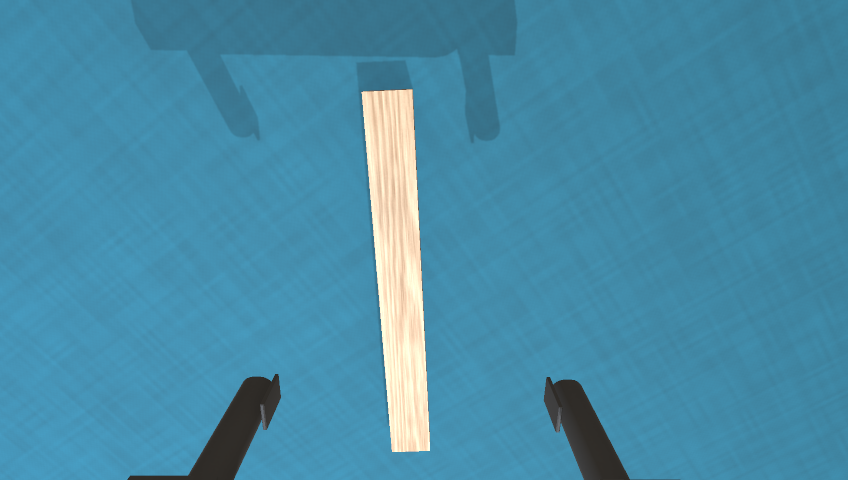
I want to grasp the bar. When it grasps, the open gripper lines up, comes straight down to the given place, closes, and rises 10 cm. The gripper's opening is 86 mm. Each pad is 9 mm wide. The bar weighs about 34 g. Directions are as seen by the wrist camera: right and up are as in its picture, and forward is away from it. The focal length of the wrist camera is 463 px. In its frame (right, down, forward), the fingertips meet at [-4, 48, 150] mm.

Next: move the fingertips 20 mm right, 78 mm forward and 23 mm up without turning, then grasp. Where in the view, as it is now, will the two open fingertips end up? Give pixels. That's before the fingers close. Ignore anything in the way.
[370, 289] and [545, 291]

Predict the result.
It's held firmly, and lifts cleanly.
